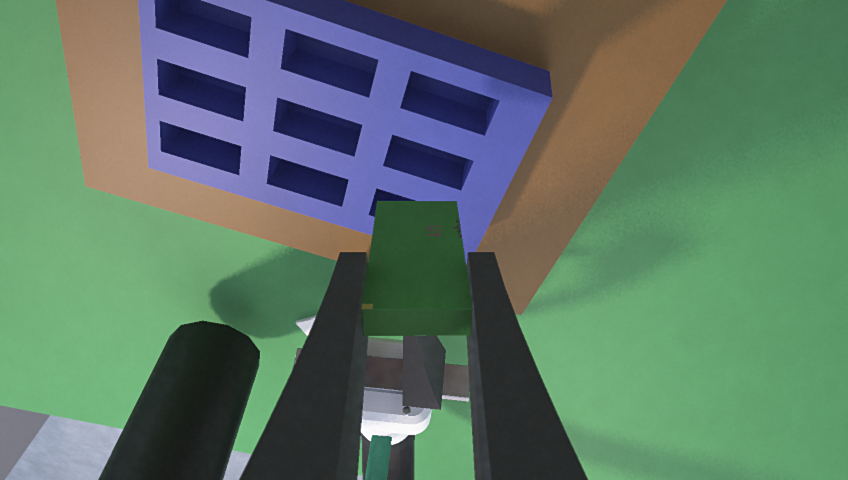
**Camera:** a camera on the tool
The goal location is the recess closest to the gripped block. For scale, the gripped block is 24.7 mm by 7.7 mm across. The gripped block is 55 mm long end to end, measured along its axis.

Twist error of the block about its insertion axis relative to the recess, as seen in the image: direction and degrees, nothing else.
counterclockwise 17°

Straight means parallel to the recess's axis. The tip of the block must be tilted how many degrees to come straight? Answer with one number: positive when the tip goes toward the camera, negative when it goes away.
+13°

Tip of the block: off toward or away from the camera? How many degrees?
Away, 13°

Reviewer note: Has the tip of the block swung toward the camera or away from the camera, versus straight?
The tip has swung 13° away from the camera.

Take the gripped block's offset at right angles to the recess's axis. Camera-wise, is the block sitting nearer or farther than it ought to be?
nearer

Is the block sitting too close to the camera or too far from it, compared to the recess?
Too close

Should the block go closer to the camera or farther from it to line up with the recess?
Farther

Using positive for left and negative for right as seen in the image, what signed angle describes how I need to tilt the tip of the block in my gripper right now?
-5°

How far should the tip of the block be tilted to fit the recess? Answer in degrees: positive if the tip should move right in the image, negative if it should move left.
+5°

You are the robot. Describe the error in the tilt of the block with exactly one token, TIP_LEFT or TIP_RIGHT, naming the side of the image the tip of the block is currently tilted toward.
TIP_LEFT
